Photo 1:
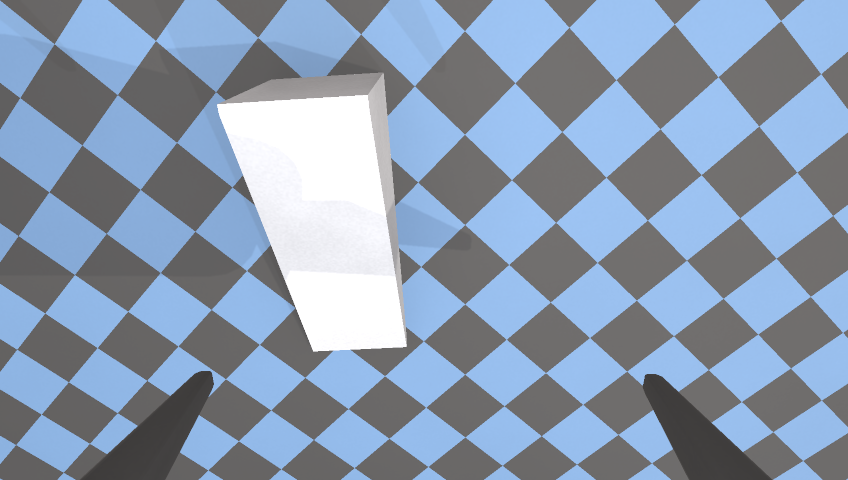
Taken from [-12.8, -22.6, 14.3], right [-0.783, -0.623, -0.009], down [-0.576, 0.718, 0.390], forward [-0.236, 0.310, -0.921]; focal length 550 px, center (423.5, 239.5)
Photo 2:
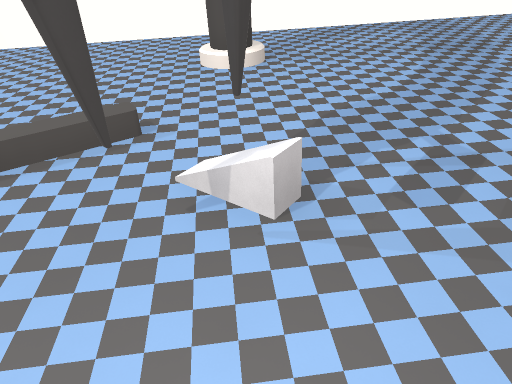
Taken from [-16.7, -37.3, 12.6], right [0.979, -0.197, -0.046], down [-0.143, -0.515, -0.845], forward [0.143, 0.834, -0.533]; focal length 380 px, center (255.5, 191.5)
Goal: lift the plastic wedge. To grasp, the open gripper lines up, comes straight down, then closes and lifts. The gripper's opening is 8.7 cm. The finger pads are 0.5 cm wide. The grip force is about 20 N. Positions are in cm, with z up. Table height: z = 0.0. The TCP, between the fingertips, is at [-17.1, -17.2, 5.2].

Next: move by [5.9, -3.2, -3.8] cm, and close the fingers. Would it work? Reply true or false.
false

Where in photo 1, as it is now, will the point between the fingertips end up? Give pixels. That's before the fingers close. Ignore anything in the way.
[311, 42]

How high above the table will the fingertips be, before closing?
1.4 cm

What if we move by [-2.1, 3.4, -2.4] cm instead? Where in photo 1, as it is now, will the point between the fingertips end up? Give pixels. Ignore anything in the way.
[410, 444]

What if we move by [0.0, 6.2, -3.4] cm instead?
[295, 443]

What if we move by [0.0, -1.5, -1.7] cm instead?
[469, 289]
